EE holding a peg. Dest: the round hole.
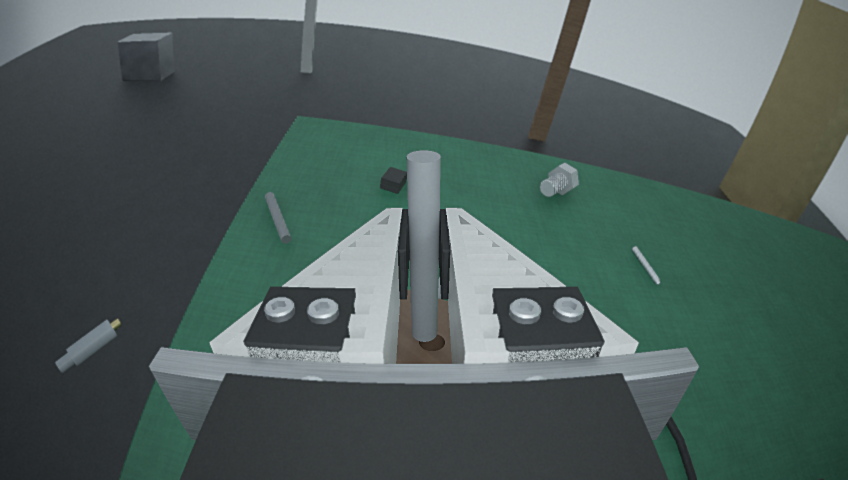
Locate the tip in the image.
(424, 332)

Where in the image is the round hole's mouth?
(432, 342)

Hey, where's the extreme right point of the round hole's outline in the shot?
(445, 342)

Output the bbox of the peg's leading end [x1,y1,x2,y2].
[411, 323, 437, 341]

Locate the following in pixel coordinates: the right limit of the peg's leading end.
(437, 332)

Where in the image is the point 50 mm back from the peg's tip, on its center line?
(423, 206)

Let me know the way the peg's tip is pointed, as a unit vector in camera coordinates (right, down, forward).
[0.00, 0.84, 0.54]

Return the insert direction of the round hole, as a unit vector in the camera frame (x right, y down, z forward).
[0.00, 0.88, 0.48]

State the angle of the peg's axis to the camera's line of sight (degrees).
44°

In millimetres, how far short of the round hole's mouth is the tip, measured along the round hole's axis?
4 mm

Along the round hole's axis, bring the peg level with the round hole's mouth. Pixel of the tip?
(424, 340)

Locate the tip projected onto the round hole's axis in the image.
(432, 333)

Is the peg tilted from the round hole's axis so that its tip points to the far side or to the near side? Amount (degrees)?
far side, 4°

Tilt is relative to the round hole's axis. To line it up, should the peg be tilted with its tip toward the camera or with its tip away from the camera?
Tilt it 4° with its tip toward the camera.
